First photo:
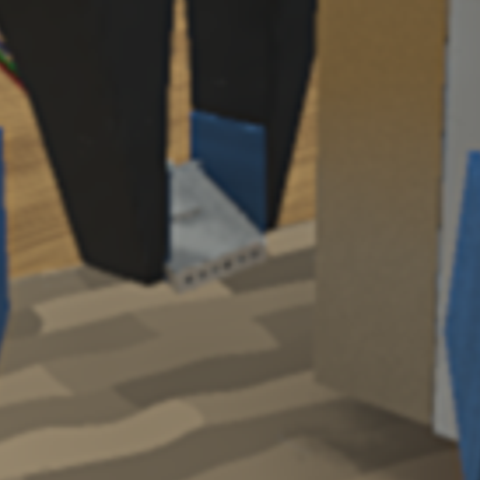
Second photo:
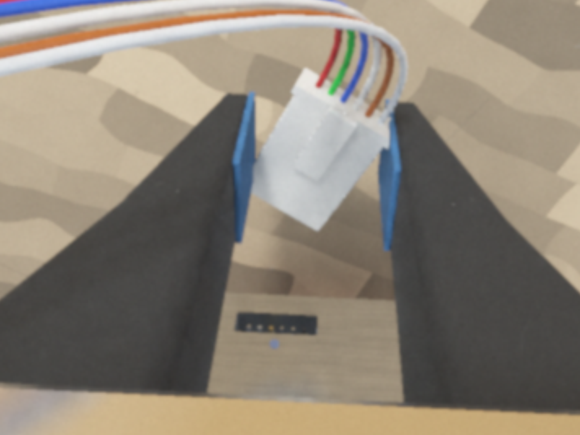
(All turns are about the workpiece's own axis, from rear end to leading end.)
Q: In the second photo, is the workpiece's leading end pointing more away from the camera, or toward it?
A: away
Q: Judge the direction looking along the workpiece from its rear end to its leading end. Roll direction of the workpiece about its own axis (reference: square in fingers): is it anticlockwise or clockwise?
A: clockwise
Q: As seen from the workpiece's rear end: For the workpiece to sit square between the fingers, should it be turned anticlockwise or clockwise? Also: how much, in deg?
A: 15.8° anticlockwise
